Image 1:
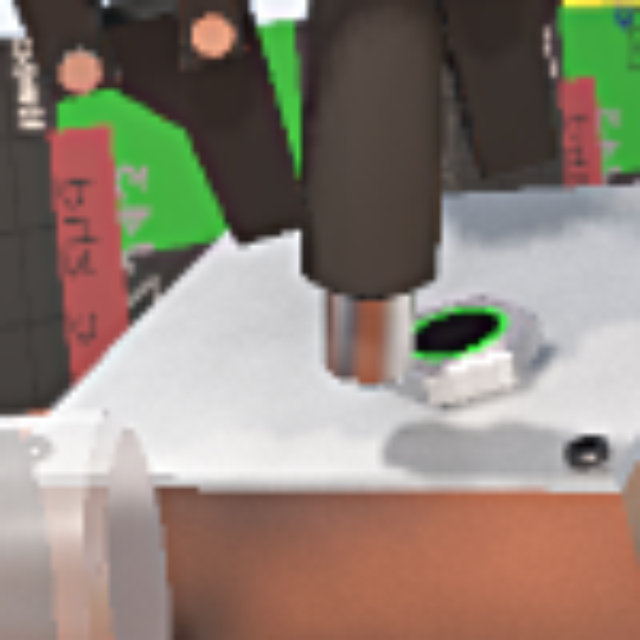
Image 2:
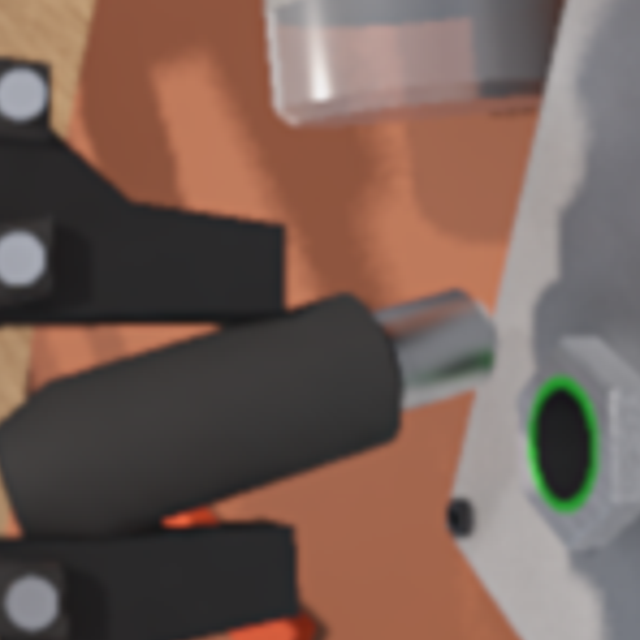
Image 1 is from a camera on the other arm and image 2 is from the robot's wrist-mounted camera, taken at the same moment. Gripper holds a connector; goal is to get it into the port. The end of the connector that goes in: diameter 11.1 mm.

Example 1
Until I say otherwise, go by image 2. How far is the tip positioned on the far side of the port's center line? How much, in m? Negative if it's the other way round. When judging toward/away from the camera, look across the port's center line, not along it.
0.012
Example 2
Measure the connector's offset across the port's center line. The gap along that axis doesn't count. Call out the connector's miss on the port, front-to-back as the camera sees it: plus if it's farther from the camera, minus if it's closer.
+12 mm
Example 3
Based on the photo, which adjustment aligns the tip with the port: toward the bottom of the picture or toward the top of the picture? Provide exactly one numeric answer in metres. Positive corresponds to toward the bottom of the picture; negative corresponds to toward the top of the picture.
0.012
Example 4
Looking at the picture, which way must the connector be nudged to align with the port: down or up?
Down
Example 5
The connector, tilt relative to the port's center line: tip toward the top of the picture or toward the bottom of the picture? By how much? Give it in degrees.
15.3° up
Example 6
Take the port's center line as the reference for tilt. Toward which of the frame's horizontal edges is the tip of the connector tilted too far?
Toward the top edge
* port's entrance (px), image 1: (454, 332)
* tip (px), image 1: (367, 375)
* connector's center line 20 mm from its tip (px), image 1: (370, 222)
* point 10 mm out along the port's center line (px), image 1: (436, 263)
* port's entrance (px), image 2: (561, 444)
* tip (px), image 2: (479, 333)
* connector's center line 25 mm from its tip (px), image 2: (266, 399)
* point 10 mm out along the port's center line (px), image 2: (472, 449)
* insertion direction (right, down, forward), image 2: [0.89, -0.05, 0.45]
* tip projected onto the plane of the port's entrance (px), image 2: (504, 333)
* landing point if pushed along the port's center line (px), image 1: (373, 397)
